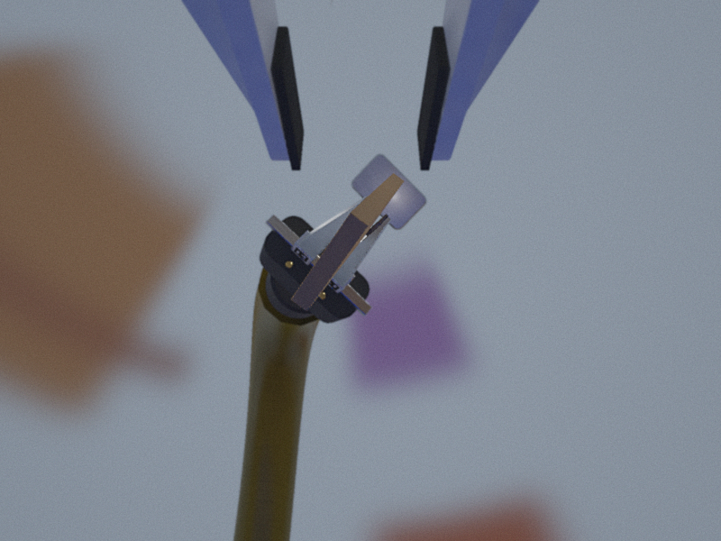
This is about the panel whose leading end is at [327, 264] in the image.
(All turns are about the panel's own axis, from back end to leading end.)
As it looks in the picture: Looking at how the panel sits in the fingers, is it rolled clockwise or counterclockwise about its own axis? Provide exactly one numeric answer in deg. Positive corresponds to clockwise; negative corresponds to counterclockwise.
-8

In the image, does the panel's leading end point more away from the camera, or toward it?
toward

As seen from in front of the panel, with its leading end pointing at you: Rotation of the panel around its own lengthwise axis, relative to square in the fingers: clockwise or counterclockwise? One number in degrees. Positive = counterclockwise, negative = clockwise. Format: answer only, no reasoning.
8

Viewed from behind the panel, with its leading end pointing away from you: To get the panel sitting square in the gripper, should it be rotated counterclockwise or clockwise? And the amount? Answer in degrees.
8° counterclockwise
